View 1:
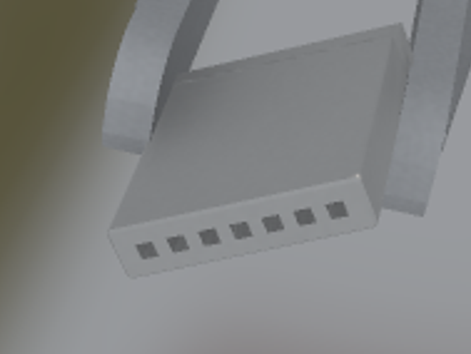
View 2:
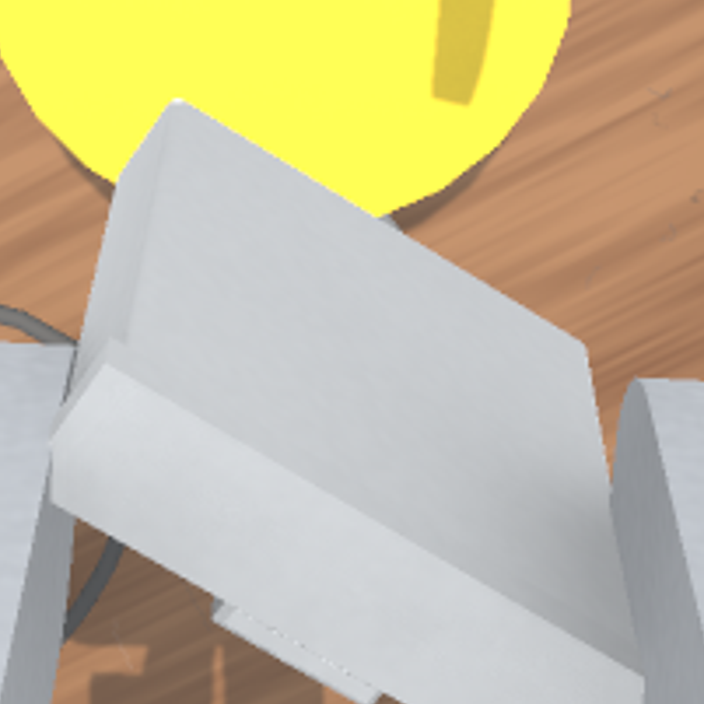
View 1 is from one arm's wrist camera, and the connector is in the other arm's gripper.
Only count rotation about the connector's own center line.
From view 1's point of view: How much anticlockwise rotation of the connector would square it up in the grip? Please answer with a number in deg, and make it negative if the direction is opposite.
-30
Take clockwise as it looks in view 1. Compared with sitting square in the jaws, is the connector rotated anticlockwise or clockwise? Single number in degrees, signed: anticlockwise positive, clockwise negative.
30
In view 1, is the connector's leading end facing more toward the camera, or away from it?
Toward
